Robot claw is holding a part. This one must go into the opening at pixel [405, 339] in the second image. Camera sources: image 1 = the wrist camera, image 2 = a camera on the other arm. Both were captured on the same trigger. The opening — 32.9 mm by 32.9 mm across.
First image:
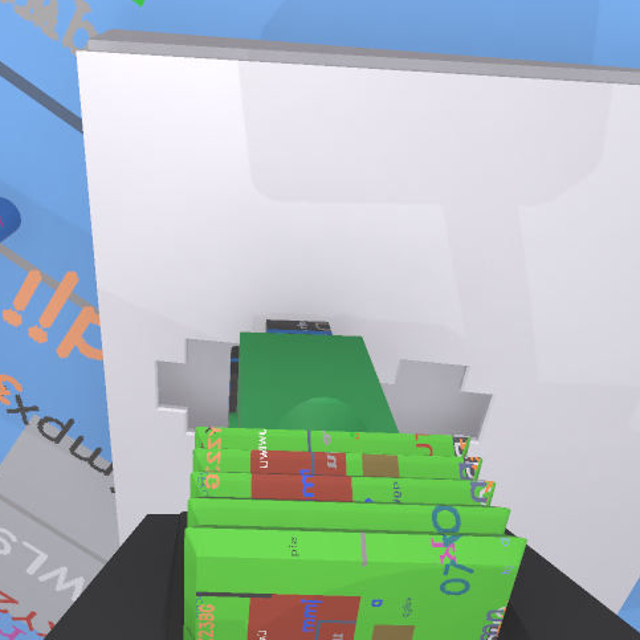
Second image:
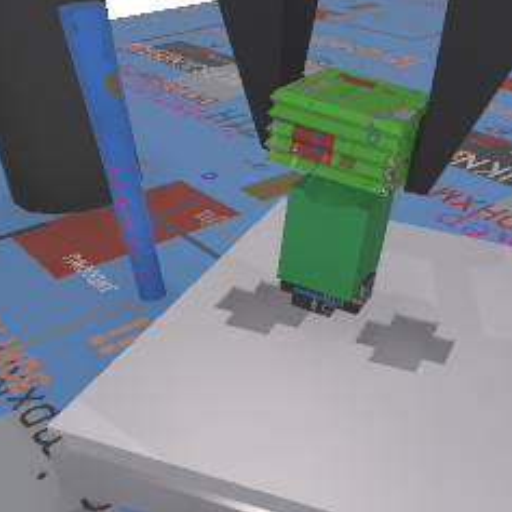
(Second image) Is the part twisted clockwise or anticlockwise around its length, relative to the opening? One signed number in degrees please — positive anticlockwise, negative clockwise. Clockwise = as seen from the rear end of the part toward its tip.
0
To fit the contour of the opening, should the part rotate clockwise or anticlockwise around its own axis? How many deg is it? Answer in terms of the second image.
0 degrees
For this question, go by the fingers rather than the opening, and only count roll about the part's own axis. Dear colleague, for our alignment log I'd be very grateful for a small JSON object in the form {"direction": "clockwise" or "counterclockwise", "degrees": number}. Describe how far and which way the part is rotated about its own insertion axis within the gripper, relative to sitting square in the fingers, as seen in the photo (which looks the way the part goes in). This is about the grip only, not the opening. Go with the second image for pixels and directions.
{"direction": "clockwise", "degrees": 2}
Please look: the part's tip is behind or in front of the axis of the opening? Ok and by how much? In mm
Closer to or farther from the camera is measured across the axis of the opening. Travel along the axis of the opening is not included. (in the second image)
Behind, 22 mm
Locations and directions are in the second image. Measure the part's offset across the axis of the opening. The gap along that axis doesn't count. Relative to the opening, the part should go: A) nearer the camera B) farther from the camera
A
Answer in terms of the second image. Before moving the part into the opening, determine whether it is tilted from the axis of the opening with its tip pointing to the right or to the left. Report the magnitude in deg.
Left, 7 degrees
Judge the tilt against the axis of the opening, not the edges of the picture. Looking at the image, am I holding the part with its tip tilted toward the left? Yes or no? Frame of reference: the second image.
Yes
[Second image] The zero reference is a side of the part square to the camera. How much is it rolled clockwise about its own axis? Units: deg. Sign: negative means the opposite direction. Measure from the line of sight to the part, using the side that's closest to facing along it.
16
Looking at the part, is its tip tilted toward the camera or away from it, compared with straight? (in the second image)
toward
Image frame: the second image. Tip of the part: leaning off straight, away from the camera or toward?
Toward
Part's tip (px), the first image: [291, 372]
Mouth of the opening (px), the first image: [422, 413]
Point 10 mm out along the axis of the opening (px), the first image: [428, 441]
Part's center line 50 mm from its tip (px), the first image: [315, 532]
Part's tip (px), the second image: [325, 294]
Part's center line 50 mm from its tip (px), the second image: [348, 167]
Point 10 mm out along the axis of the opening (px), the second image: [407, 316]
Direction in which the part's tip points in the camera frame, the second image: [-0.19, 0.81, 0.55]
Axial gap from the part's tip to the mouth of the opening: 3 mm
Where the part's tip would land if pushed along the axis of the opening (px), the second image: [325, 301]
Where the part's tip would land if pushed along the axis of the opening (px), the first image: [292, 365]
